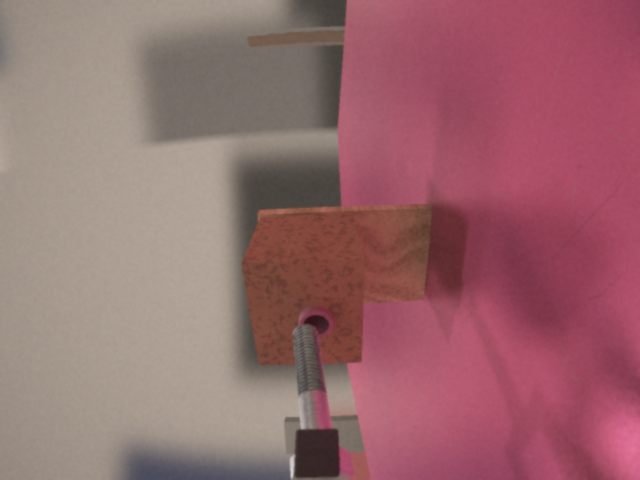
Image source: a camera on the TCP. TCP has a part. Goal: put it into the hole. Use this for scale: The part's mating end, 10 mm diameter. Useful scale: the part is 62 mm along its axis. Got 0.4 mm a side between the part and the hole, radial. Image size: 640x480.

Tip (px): (305, 332)
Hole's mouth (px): (316, 325)
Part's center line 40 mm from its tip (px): (315, 419)
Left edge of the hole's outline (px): (303, 324)
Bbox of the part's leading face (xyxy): [293, 323, 317, 340]
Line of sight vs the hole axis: 38°
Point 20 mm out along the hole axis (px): (315, 357)
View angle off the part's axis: 46°
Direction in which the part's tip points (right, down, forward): [-0.11, -0.51, 0.86]
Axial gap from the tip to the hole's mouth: 8.9 mm
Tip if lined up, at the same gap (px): (316, 338)
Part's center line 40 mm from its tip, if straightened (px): (301, 411)
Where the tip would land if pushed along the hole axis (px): (306, 318)

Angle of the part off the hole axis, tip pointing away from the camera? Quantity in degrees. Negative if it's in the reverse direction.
-7

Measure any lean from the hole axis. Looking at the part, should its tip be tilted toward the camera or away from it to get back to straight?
away

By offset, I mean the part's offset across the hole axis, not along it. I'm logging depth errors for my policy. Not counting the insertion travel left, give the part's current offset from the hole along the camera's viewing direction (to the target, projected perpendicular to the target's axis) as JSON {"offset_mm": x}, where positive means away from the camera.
{"offset_mm": -3.2}

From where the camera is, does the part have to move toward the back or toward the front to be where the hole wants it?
back

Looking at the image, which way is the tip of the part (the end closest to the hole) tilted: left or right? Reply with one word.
left
